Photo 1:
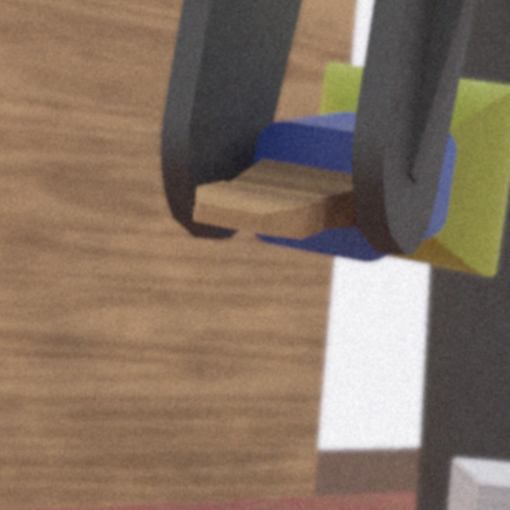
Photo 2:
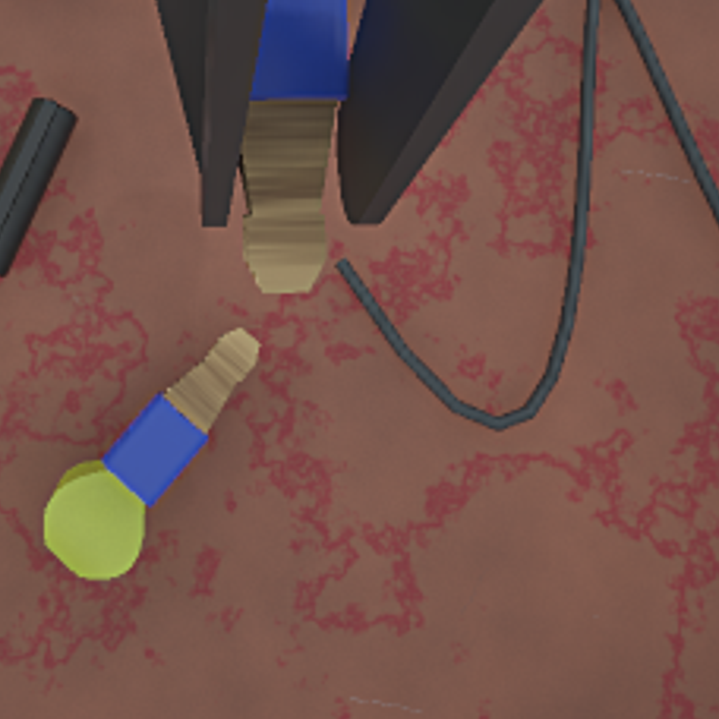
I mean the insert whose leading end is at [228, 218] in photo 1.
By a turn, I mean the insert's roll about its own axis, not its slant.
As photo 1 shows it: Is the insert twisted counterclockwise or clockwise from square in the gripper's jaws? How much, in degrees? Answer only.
Clockwise, 6°
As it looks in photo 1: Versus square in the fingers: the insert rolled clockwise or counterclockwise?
Clockwise
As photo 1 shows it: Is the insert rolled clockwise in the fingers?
Yes
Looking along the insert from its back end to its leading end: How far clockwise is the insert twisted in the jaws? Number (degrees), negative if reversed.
-6
